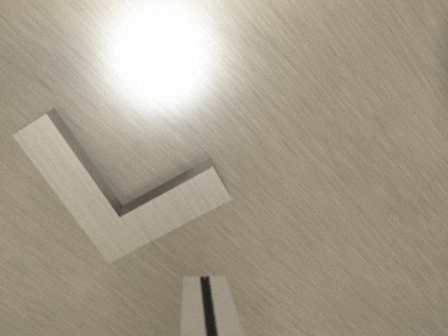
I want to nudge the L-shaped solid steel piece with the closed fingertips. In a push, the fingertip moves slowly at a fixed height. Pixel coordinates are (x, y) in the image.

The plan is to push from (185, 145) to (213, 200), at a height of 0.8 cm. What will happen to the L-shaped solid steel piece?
It slides, and turns clockwise by about 25° (seen from above).
